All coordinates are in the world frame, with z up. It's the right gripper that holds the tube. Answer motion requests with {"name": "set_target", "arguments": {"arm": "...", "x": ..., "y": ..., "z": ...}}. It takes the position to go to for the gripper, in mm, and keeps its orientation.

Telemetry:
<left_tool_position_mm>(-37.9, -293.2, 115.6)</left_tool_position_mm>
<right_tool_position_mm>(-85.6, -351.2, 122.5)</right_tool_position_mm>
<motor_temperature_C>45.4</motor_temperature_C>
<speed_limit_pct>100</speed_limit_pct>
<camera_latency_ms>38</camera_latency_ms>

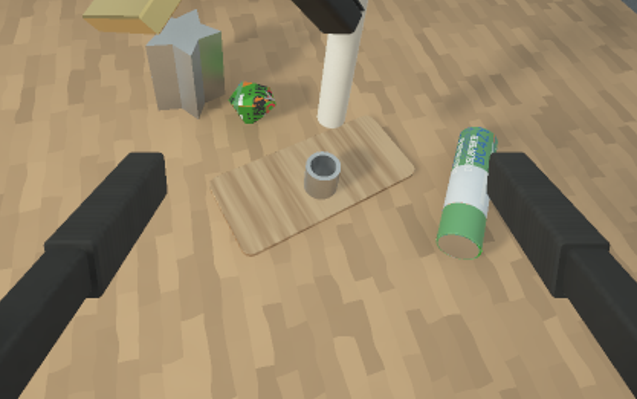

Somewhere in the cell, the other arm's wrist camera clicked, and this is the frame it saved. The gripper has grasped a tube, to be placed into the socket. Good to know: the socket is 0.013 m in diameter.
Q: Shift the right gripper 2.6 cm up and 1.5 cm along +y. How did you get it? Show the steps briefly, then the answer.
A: Now at (-85.6, -351.2, 122.5)
Move by (0.0, 15.0, 26.0)
x: -85.6 + 0.0 = -85.6
y: -351.2 + 15.0 = -336.2
z: 122.5 + 26.0 = 148.5
Final answer: {"name": "set_target", "arguments": {"arm": "right", "x": -85.6, "y": -336.2, "z": 148.5}}
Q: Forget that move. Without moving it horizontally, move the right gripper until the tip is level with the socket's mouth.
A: {"name": "set_target", "arguments": {"arm": "right", "x": -85.6, "y": -351.2, "z": 86.3}}
